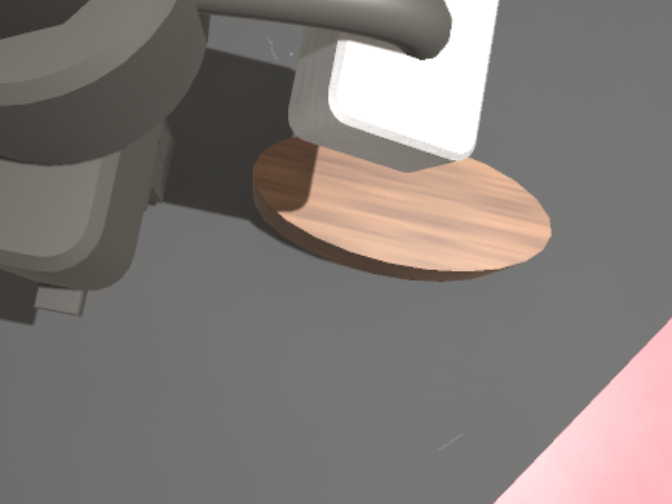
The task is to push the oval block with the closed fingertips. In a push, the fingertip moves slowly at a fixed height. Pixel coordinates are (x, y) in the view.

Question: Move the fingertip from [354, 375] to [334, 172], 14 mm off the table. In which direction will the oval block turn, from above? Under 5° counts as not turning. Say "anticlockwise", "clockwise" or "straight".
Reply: clockwise
